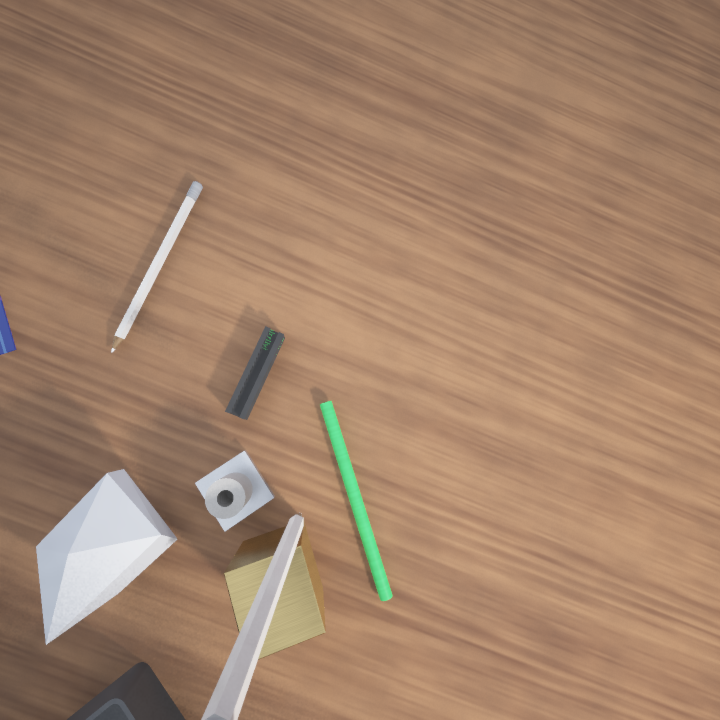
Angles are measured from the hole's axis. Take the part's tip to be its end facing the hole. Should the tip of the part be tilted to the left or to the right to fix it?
The tip should be tilted to the left.

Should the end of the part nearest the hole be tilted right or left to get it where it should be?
left

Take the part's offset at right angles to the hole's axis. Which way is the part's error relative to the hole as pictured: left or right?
Right

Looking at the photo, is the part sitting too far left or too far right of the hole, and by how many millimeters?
Too far right, 44 mm

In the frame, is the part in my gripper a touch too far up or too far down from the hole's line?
down

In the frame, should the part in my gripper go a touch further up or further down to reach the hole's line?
up

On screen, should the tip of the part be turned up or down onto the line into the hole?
down

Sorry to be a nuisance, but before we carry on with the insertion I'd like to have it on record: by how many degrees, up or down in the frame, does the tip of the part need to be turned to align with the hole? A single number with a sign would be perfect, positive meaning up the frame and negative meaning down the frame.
-9°

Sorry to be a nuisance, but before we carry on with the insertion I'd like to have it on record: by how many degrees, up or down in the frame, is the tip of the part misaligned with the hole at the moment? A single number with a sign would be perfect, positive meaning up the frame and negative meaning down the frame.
+9°
